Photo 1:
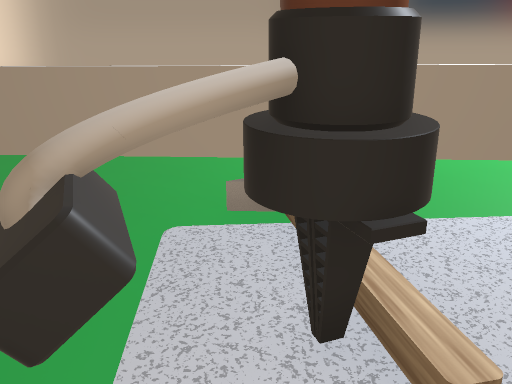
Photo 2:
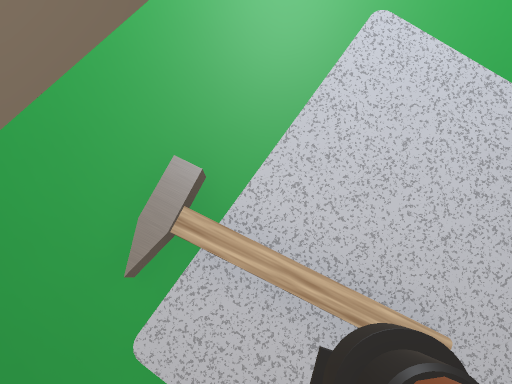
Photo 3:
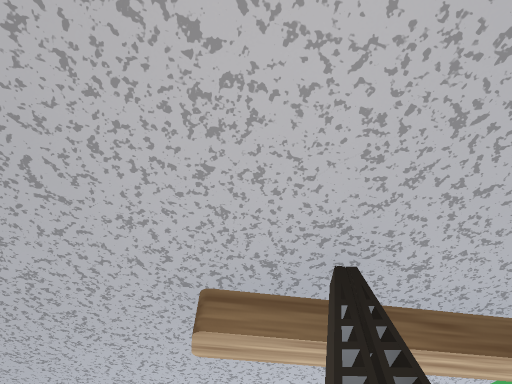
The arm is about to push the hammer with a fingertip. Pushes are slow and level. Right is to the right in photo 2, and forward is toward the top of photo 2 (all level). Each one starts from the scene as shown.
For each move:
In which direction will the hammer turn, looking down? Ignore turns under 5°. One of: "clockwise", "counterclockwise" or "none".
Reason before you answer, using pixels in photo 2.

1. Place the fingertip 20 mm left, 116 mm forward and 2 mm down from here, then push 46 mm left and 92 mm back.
Center of mass: [184, 218]
Path: [325, 223] to [274, 333]
Looking along the push, its line passes 112 mm left of the center of mass.
Pushing on the left turns it clockwise.
Answer: clockwise

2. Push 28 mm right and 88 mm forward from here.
Center of mass: [184, 218]
Path: [355, 364] to [382, 255]
Looking along the push, its line passes 172 mm right of the center of mass.
Pushing on the right turns it counterclockwise.
Answer: counterclockwise

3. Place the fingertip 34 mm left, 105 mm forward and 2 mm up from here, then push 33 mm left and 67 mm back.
Center of mass: [184, 218]
Path: [310, 236] to [273, 316]
Looking along the push, its line passes 104 mm left of the center of mass.
Pushing on the left turns it clockwise.
Answer: clockwise

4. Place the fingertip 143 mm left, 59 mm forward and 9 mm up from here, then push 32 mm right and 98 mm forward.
Center of mass: [184, 218]
Path: [181, 290] to [222, 175]
Looking along the push, its line passes 19 mm right of the center of mass.
Pushing on the right turns it counterclockwise.
Answer: counterclockwise

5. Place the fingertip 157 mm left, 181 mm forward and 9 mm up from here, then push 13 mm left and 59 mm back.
Center of mass: [184, 218]
Path: [171, 150] to [153, 215]
Looking along the push, its line passes 27 mm right of the center of mass.
The fingertip meets that side 76° from head-on, so it slides along it, and the force ends up near the center of mass.
Answer: none
